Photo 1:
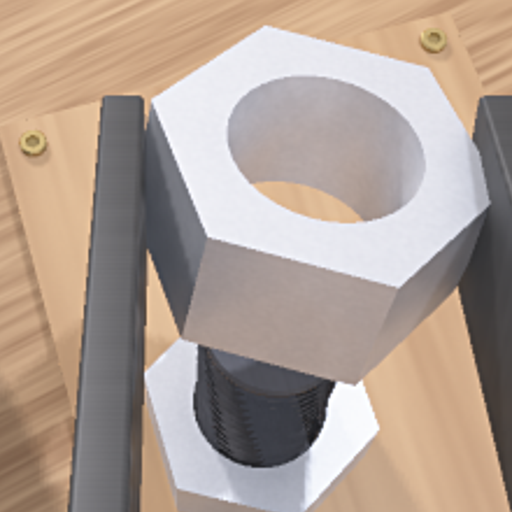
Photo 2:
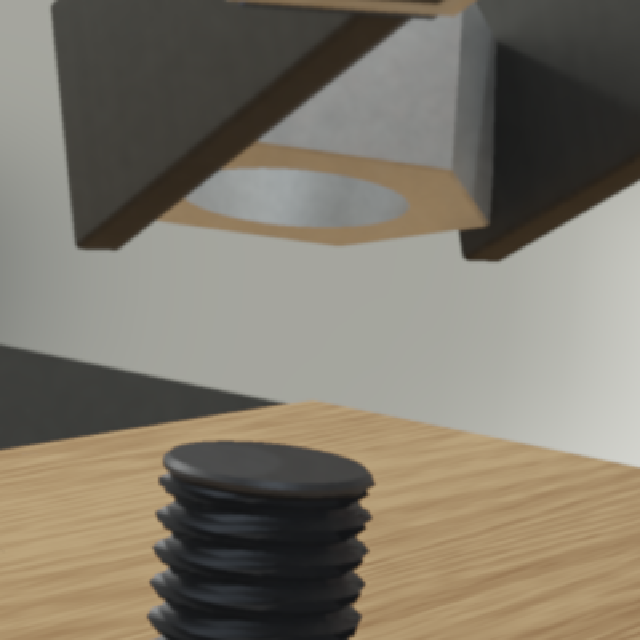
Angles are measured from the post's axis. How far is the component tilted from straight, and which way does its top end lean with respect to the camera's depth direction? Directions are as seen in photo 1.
18 degrees, top end away from the camera
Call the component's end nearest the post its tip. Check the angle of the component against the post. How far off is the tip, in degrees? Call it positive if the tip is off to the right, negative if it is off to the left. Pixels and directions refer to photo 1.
-5°
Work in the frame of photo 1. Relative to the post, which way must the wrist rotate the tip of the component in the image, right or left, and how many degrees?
Right, 5 degrees
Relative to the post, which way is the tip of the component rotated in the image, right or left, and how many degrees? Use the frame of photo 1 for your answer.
Left, 5 degrees
